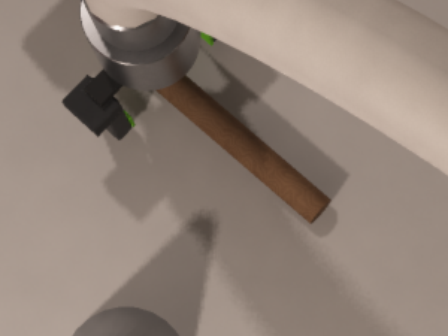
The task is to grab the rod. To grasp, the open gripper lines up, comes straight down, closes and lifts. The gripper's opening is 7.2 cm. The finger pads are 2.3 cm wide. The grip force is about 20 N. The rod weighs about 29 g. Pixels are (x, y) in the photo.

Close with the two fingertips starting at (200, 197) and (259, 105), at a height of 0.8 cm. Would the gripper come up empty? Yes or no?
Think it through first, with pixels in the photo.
Way in: clear.
The fingers overlap it by 1.3 cm from their tips.
Width at the pads: 2.2 cm
Once gripped, the pads press on it head-on.
Weight: about 29 g
Center of mass: (235, 138), 0.1 cm horizontally from the middle of where it's gripped
The pads can hold that.
Answer: No
